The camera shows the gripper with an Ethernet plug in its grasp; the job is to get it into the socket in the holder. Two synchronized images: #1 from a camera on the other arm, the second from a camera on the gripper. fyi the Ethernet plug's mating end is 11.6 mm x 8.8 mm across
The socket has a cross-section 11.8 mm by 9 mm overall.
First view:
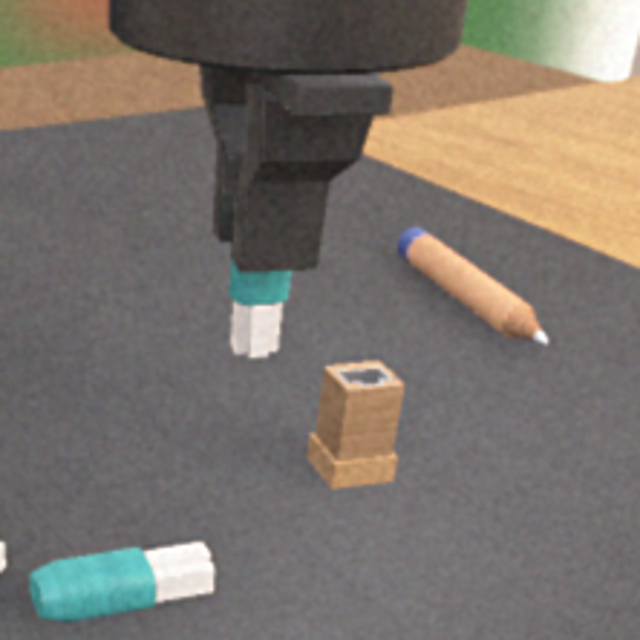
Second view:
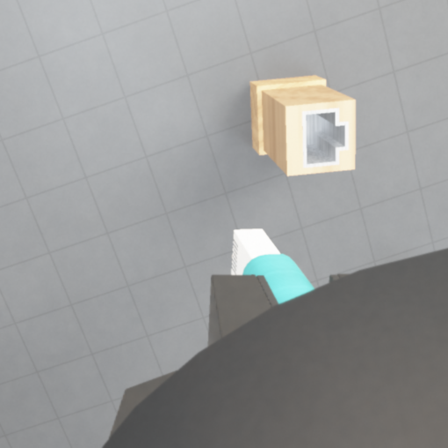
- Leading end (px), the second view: (246, 251)
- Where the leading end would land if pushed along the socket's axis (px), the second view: (243, 247)
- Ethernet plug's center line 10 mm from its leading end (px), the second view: (259, 273)
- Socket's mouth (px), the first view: (364, 375)
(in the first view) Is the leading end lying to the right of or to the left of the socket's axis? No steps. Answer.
Left
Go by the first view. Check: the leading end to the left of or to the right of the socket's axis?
Left
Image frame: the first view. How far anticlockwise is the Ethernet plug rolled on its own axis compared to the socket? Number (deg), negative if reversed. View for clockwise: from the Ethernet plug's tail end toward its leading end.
-6
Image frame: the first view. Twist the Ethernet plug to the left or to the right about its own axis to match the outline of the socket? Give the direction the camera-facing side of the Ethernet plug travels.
Right
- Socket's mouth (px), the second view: (320, 138)
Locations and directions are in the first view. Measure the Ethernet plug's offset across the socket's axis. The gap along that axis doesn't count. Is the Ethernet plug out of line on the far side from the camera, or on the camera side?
On the far side from the camera, 6 mm.
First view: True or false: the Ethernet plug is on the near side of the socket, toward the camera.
False
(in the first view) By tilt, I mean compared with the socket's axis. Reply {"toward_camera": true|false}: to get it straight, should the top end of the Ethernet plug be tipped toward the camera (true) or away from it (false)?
{"toward_camera": false}
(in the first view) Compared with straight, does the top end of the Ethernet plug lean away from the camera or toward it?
toward
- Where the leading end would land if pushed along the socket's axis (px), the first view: (253, 355)
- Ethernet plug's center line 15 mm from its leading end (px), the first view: (258, 296)
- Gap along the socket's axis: 2 mm
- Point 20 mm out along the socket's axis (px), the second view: (358, 164)
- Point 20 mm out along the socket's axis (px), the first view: (375, 304)
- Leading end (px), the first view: (253, 347)
